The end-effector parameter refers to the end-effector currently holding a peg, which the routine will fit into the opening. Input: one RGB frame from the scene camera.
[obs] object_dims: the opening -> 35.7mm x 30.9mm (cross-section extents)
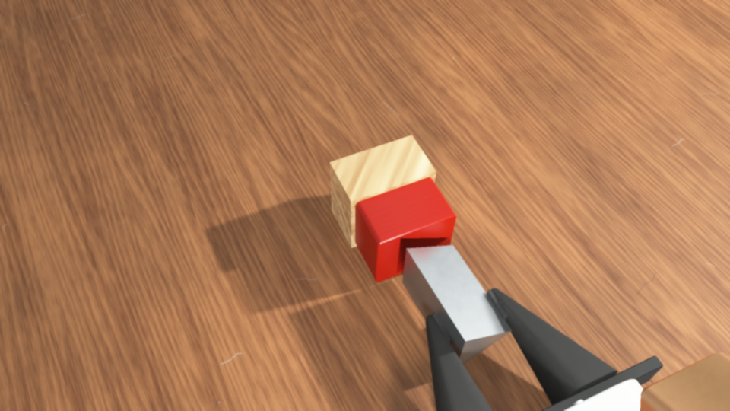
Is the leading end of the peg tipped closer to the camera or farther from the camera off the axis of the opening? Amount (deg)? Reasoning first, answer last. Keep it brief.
If it were straight, the peg would be seen about 64° from end-on
It's seen about 65° from end-on
Its tail end leans 65 - 64 = 1° farther from the camera, so its leading end points closer to the camera
So: 1° closer

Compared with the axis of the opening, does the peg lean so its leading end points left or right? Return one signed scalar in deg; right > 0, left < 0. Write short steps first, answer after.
Leading end at [420, 259]
50 mm back along its center line: [470, 337]
If it were straight, that would be at [467, 338]
The difference has a component of 3.8 px right
At about 2.03 px/mm, that's 3.8 / 2.03 = 1.9 mm
Its tail end leans asin(1.9 / 50) = 2° that way, so its leading end points left
So: -2

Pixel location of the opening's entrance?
[415, 250]

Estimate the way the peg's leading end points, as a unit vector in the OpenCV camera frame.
[-0.45, -0.72, 0.53]

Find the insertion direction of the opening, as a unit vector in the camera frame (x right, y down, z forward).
[-0.41, -0.74, 0.54]

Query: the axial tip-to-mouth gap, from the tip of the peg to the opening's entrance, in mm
6.2

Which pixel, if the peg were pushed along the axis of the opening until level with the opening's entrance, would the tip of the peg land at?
[415, 250]
